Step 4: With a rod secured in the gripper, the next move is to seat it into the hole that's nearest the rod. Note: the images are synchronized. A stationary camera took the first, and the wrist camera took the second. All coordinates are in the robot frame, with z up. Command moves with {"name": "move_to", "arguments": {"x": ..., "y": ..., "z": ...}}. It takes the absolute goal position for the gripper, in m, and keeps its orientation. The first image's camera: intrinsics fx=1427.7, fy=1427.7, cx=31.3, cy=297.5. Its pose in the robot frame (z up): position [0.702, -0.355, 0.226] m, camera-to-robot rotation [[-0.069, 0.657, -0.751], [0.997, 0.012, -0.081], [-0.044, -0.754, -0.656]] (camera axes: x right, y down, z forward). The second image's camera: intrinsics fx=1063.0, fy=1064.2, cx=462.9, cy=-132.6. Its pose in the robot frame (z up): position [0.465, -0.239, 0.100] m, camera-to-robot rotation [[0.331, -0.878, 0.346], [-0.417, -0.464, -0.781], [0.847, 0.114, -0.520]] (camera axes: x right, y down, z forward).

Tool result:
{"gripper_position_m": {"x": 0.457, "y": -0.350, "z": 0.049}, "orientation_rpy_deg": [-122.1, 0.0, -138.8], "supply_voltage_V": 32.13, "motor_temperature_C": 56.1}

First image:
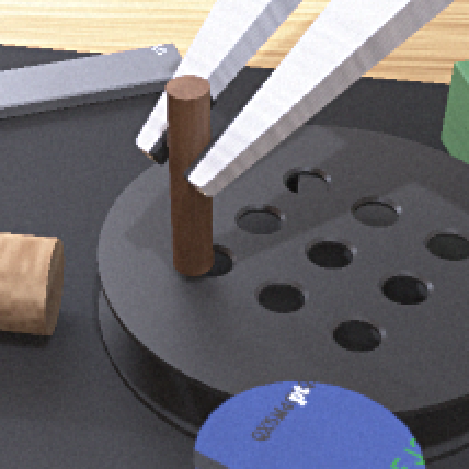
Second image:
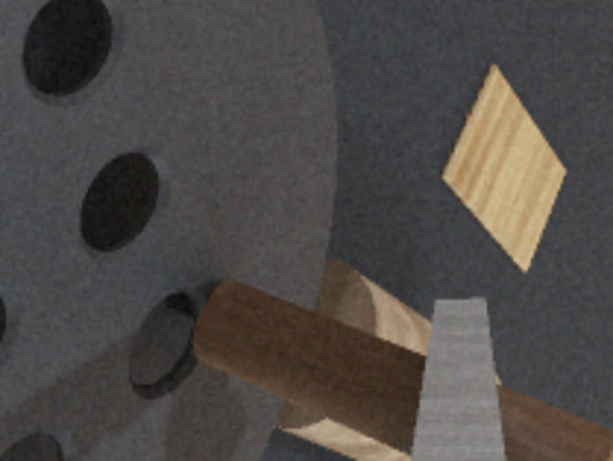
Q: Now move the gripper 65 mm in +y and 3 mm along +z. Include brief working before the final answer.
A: Now at {"x": 0.457, "y": -0.350, "z": 0.049}
Move by {"x": 0.000, "y": 0.065, "z": 0.003}
x: 0.457 + 0.000 = 0.457
y: -0.350 + 0.065 = -0.285
z: 0.049 + 0.003 = 0.052
So: {"name": "move_to", "arguments": {"x": 0.457, "y": -0.285, "z": 0.052}}

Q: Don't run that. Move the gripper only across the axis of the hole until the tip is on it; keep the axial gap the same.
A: {"name": "move_to", "arguments": {"x": 0.453, "y": -0.346, "z": 0.049}}
